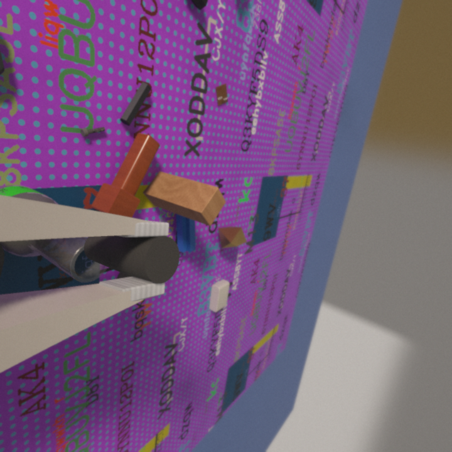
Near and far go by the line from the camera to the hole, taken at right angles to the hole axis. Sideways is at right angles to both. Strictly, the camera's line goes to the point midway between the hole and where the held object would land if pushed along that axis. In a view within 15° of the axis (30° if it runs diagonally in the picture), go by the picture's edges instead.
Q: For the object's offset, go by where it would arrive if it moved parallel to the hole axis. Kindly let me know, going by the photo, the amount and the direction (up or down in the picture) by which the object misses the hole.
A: Up, 7.4 mm
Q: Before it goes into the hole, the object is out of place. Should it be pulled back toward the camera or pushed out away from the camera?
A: Pushed out
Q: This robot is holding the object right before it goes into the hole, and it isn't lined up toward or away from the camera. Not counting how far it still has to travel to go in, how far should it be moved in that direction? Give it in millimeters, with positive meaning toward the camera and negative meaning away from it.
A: -11.9 mm
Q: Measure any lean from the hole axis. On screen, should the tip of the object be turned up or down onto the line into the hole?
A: up
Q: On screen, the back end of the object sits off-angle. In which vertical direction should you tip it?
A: Down
